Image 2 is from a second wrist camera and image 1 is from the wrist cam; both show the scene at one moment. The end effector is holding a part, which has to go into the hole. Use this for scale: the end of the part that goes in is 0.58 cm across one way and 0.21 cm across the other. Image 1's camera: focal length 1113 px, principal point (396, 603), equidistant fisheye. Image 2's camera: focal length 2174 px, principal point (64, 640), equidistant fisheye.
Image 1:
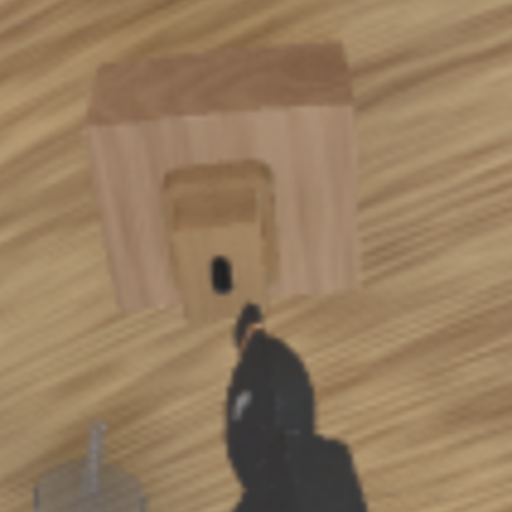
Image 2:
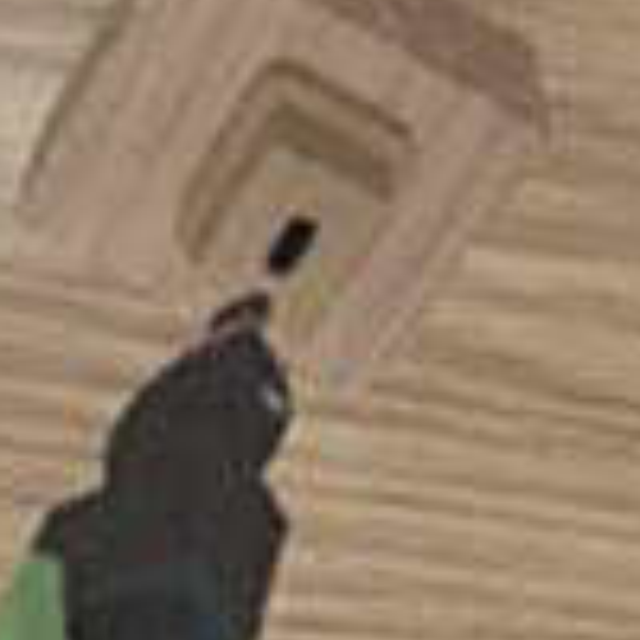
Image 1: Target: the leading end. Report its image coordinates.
(245, 315)
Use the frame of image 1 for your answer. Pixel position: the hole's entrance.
(221, 275)
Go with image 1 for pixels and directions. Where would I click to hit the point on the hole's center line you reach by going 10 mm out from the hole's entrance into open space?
(221, 317)
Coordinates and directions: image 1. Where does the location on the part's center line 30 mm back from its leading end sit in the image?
(279, 464)
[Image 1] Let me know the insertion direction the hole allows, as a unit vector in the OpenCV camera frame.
[-0.11, -0.78, 0.61]
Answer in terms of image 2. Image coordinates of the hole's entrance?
(291, 245)
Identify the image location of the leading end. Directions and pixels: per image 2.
(244, 305)
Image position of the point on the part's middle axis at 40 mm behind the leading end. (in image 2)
(148, 566)
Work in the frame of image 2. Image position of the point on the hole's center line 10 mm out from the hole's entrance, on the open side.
(288, 299)
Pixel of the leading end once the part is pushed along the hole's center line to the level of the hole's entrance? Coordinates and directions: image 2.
(249, 240)
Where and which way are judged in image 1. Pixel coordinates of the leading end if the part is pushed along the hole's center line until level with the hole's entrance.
(244, 265)
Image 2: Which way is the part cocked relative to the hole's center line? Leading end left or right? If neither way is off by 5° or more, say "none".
Right
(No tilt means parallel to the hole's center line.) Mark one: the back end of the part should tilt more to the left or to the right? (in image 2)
right
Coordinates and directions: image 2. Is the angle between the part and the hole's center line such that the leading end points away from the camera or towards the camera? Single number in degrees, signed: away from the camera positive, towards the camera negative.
+1
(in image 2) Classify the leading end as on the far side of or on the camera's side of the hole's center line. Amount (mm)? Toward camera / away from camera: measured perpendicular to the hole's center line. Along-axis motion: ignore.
Camera's side, 0.2 mm
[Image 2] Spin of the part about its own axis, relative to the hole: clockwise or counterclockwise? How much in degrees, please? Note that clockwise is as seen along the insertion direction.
Clockwise, 30°
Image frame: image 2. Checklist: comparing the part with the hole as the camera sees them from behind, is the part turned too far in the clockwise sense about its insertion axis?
Yes
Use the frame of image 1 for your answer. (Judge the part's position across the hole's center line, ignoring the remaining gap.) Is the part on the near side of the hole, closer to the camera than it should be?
Yes
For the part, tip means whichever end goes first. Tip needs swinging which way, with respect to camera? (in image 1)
Toward the camera.
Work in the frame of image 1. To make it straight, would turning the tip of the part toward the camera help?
Yes
